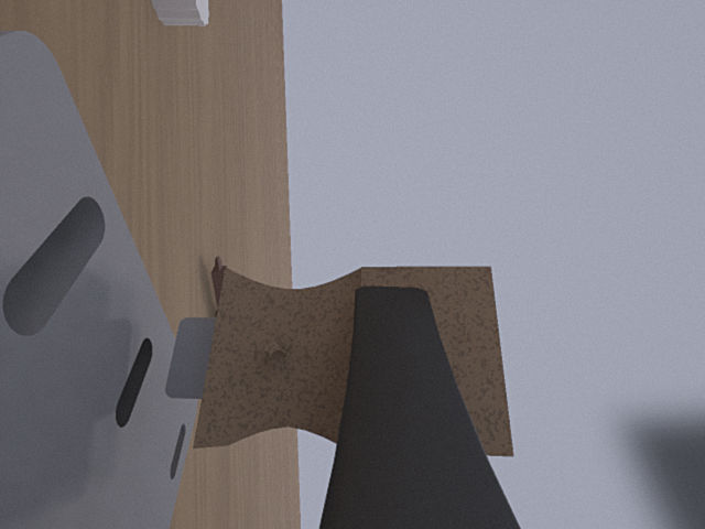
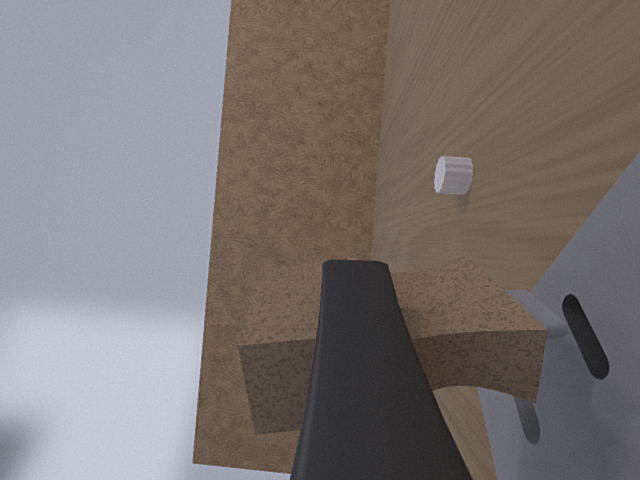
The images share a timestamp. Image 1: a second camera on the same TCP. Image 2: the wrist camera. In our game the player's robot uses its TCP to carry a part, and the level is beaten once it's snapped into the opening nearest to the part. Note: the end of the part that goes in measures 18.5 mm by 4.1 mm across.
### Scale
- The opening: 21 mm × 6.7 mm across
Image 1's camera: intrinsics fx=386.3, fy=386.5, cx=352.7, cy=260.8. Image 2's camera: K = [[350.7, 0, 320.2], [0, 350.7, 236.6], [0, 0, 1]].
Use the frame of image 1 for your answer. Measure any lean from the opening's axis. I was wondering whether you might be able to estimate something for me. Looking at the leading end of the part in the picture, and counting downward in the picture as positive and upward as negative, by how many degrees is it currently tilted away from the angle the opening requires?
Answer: -4°

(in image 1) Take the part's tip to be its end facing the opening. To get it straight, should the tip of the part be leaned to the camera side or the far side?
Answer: Lean it 9° to the camera side.

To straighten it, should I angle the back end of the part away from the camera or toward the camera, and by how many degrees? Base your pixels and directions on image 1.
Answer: Away from the camera, 9 degrees

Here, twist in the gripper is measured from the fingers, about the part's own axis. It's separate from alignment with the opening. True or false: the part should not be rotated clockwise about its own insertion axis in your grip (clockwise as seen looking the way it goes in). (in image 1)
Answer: False

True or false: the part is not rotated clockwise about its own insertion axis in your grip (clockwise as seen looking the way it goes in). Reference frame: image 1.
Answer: True

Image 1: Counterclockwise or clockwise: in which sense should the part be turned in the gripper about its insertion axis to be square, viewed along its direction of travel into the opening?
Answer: Clockwise

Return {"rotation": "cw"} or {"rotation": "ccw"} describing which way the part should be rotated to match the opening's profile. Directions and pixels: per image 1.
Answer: {"rotation": "cw"}

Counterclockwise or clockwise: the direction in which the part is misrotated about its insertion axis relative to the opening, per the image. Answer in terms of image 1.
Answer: counterclockwise

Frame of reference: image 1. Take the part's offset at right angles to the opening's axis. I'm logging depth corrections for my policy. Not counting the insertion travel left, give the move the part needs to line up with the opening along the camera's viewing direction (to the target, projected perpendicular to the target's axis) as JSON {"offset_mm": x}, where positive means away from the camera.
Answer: {"offset_mm": -3}

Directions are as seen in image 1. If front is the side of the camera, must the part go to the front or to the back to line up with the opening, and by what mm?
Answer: To the front, 3 mm.

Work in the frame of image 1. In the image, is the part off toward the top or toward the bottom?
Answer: Top

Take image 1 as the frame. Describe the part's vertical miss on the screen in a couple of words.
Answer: Too far up
